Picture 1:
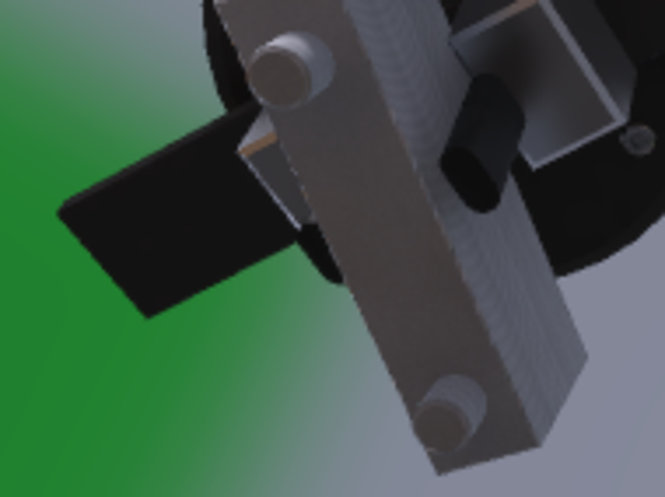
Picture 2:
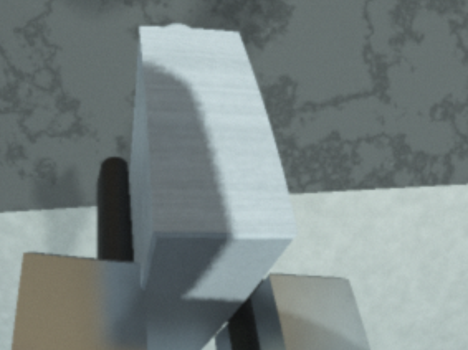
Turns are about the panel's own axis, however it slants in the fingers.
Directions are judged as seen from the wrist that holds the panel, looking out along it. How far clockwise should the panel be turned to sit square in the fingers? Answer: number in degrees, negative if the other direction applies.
10
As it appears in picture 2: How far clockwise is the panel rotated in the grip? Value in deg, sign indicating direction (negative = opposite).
-10
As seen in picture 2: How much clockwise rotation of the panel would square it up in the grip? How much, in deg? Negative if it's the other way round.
10
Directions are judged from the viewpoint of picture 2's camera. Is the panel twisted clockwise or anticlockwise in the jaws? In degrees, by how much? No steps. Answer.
10° anticlockwise
